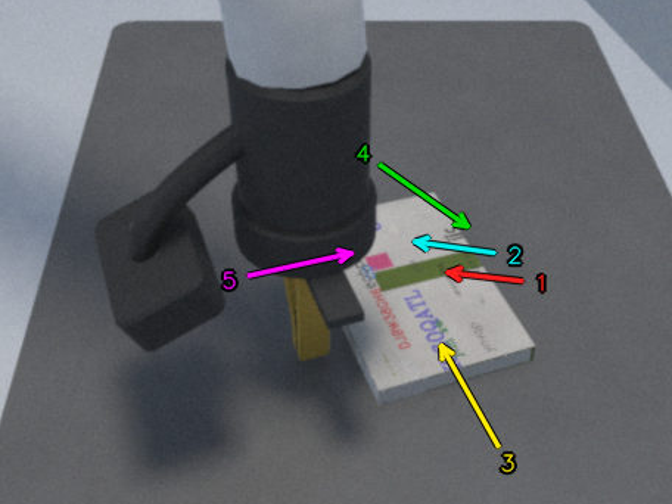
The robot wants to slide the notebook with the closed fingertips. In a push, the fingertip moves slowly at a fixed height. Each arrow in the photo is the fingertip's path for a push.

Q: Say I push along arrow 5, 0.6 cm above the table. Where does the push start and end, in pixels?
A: From (249, 275) to (350, 253)

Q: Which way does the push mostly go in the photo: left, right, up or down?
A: right

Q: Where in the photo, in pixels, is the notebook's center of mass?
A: (409, 287)

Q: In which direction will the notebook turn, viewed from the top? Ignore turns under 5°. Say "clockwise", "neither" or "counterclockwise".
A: clockwise
